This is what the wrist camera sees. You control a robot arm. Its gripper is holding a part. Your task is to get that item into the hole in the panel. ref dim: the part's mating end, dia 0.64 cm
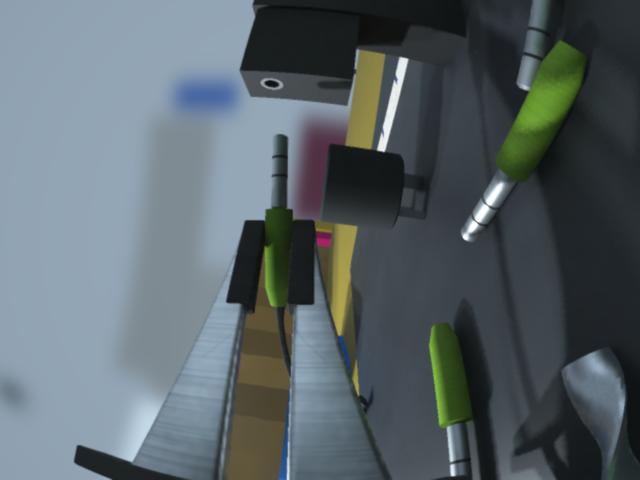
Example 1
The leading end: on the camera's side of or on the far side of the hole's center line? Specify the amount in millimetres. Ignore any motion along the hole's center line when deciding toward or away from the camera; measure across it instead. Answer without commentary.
Far side, 0.8 mm

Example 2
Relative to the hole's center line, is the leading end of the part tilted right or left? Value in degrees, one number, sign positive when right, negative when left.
-7

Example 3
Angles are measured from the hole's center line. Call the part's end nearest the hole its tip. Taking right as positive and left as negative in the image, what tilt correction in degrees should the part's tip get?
7°

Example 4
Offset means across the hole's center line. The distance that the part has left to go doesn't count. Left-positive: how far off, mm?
-7.5 mm

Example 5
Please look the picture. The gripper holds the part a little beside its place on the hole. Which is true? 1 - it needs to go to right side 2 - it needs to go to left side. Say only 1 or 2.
2
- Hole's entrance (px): [271, 83]
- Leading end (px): [280, 135]
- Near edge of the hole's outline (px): [272, 80]
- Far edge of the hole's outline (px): [271, 87]
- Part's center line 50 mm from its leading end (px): [279, 261]
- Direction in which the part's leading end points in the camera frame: [0.00, -1.00, 0.00]
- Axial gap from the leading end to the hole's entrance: 22.7 mm
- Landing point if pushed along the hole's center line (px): [289, 87]
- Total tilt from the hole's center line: 7°
